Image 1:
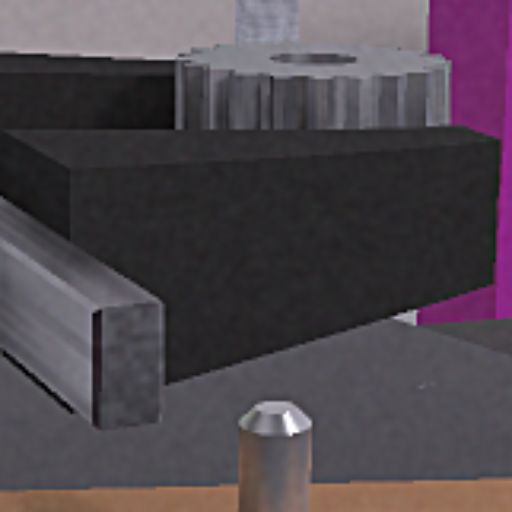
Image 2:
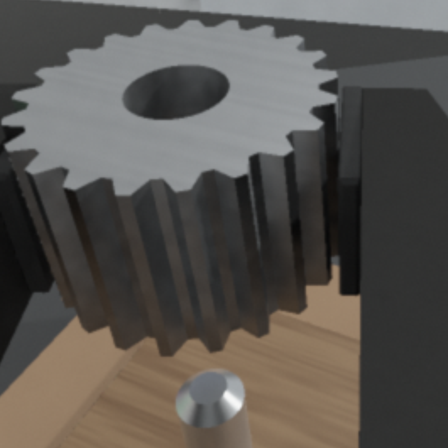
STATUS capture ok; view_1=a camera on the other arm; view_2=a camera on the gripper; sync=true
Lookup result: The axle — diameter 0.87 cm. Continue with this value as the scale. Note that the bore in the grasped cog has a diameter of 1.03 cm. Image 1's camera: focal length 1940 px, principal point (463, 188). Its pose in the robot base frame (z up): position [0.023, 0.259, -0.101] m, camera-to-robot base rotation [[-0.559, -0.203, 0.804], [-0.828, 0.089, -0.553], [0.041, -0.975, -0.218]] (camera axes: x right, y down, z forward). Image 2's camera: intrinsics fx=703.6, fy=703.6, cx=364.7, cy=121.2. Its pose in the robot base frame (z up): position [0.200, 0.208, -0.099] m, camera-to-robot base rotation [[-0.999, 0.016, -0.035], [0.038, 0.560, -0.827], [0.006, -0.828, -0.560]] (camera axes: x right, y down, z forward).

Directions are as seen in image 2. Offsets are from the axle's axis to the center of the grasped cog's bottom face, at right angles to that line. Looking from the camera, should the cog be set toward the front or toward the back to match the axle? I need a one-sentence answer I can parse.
It should be set toward the front.
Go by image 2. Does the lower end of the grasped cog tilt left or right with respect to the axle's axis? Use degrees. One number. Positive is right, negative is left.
+1.2
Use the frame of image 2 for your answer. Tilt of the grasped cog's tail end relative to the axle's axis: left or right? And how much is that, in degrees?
1.2 degrees left
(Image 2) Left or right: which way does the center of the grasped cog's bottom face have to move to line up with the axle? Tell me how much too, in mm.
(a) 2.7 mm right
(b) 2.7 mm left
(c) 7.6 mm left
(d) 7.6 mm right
b
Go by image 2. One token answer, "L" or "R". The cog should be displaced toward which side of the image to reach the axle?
L
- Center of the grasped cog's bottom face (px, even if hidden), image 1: (311, 226)
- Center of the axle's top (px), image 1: (276, 407)
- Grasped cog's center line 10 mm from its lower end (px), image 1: (312, 142)
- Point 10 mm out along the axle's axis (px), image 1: (277, 327)
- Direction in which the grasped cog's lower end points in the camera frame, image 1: [-0.03, 0.98, 0.20]
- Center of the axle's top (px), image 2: (208, 387)
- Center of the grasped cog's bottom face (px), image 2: (205, 240)
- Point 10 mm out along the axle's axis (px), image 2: (198, 336)
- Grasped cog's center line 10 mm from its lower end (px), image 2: (192, 170)
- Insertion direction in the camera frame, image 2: [-0.01, 0.83, 0.56]
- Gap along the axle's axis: 22.5 mm
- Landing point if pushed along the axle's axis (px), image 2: (226, 366)
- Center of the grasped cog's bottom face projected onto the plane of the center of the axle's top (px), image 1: (306, 407)
